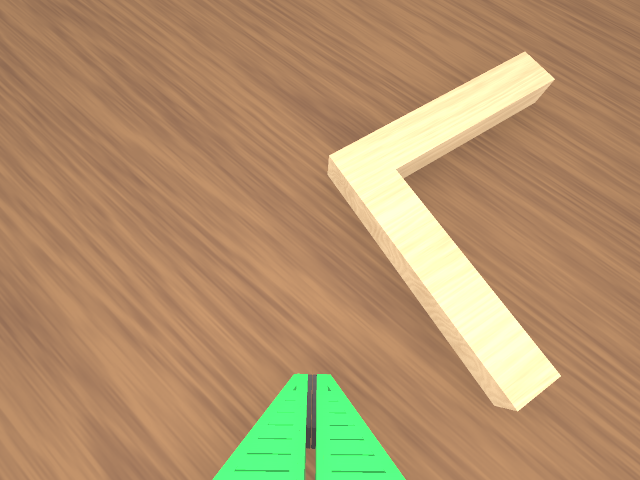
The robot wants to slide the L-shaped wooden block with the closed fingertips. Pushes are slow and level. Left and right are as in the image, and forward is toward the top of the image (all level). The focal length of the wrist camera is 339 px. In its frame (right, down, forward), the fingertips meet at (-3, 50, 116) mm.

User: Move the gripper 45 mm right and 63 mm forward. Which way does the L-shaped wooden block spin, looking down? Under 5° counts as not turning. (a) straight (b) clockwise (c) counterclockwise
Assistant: a
